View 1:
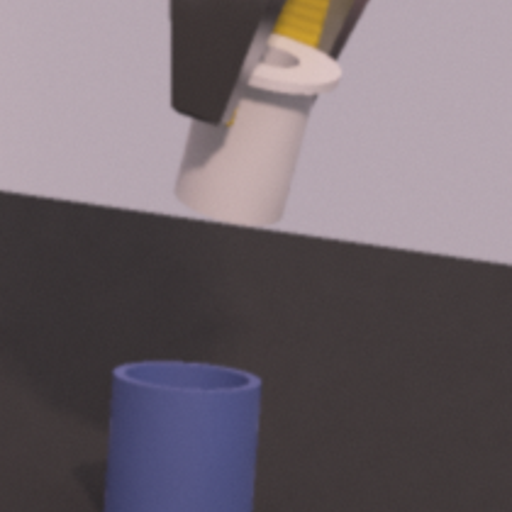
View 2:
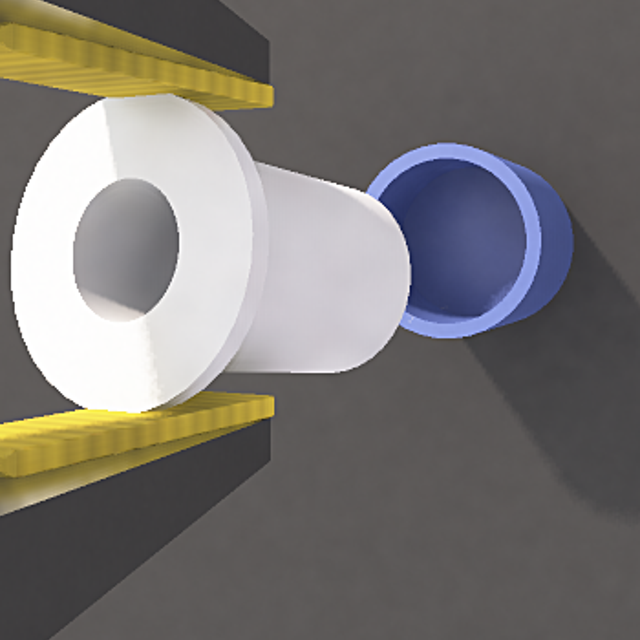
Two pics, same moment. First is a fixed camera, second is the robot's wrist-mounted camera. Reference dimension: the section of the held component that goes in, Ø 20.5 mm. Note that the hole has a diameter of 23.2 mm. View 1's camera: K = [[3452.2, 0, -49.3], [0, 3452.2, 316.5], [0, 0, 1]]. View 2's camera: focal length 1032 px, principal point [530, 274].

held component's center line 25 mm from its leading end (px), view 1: [261, 76]
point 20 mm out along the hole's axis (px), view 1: [194, 269]
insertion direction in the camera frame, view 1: [-0.06, 0.98, 0.18]
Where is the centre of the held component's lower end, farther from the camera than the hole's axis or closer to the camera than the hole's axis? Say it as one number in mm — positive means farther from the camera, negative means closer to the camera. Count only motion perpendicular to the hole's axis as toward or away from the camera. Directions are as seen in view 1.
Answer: 2.6
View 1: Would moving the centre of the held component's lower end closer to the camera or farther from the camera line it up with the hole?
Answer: closer
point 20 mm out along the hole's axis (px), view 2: [399, 239]
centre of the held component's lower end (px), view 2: [331, 279]
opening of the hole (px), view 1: [187, 376]
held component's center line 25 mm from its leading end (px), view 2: [160, 255]
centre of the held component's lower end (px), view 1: [228, 202]
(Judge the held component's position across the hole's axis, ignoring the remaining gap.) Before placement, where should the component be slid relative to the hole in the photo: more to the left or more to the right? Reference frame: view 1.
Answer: It should be slid more to the left.
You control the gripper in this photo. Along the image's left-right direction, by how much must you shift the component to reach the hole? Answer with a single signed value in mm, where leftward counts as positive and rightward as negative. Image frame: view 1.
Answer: +5.2 mm
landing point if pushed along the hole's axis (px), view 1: [215, 376]
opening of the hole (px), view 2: [445, 241]
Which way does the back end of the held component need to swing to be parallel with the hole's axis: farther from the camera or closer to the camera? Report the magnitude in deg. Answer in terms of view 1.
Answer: farther, 12 deg
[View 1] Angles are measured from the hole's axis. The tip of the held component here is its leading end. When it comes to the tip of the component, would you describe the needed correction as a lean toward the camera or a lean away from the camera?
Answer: Toward
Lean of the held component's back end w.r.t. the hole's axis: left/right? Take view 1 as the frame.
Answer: right
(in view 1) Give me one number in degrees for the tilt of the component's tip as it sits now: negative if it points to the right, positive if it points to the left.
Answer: +10°
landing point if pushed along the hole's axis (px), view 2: [420, 273]
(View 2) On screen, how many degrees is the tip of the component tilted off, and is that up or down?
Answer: 6°, down
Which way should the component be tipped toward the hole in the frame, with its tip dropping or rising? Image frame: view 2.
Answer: rising
